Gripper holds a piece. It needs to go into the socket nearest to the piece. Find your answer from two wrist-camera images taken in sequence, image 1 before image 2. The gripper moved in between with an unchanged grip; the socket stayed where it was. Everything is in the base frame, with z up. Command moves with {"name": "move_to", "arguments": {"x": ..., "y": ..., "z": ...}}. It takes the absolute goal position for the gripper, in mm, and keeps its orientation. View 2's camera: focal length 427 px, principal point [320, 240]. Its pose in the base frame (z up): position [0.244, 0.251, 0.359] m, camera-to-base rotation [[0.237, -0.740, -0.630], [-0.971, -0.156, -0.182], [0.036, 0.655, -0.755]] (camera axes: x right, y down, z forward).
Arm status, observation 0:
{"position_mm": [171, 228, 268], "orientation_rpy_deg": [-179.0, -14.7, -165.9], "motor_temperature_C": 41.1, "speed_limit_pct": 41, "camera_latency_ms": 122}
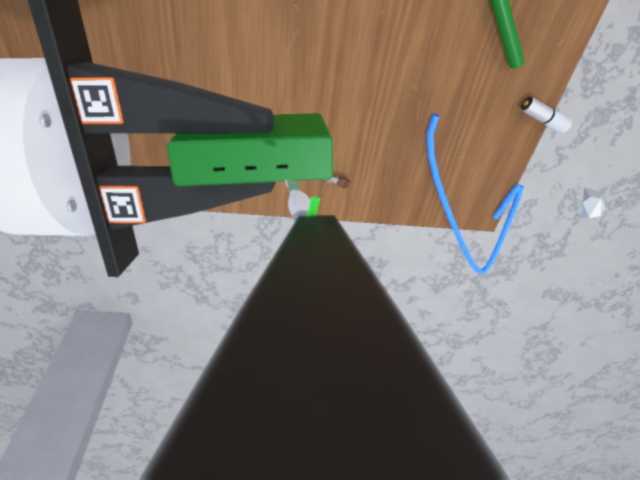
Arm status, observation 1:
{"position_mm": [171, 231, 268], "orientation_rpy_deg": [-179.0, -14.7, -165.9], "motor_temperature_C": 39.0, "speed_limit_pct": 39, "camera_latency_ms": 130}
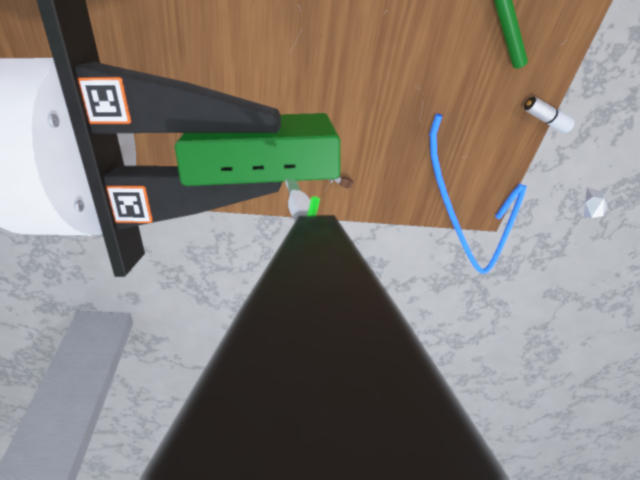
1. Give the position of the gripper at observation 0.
[171, 228, 268]

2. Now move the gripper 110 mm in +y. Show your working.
Now at [171, 231, 268]
Move by [0, 110, 0]
x: 171 + 0 = 171
y: 231 + 110 = 341
z: 268 + 0 = 268
Final answer: {"name": "move_to", "arguments": {"x": 171, "y": 341, "z": 268}}
